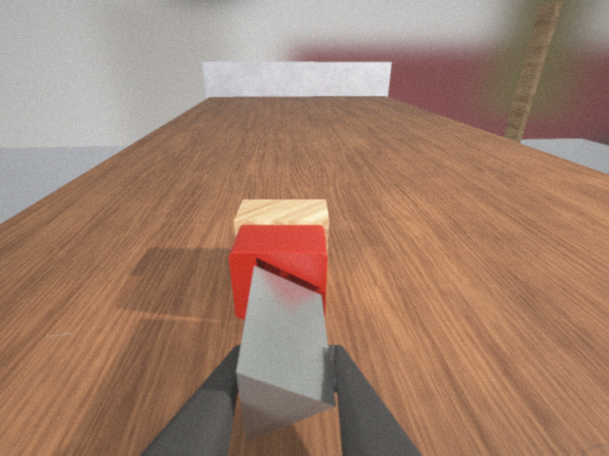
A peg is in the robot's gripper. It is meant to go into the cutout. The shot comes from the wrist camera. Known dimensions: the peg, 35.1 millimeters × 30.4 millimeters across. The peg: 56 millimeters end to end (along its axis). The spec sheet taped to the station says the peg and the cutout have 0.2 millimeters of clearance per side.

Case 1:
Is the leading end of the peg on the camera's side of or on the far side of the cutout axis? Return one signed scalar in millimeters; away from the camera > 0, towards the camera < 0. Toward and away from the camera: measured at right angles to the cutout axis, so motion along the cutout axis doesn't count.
0
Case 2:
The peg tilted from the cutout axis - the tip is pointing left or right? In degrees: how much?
left, 2.3 degrees
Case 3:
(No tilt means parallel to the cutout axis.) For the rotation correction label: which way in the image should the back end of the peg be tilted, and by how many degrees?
Left, 2.3°
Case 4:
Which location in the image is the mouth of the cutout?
(279, 288)
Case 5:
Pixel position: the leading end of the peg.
(278, 296)
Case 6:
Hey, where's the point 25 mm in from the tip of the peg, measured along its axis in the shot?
(276, 336)
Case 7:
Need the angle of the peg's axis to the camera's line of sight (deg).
39.1 degrees
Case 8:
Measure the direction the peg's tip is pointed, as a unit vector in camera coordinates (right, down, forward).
[-0.04, -0.46, 0.89]
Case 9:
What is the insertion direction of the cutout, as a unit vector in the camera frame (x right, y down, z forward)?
[0.00, -0.46, 0.89]
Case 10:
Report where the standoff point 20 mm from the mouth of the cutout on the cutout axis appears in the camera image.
(276, 316)
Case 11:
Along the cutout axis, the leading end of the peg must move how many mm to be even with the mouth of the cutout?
6 mm
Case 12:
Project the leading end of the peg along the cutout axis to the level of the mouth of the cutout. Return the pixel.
(279, 288)
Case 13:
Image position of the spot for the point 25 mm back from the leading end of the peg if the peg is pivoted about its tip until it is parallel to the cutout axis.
(274, 336)
